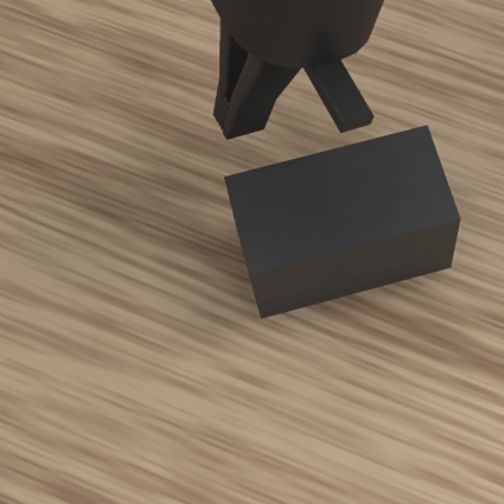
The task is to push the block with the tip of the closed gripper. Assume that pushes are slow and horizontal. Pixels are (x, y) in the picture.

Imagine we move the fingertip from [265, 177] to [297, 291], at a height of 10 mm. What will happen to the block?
It slides, and turns counterclockwise by about 40° (seen from above).
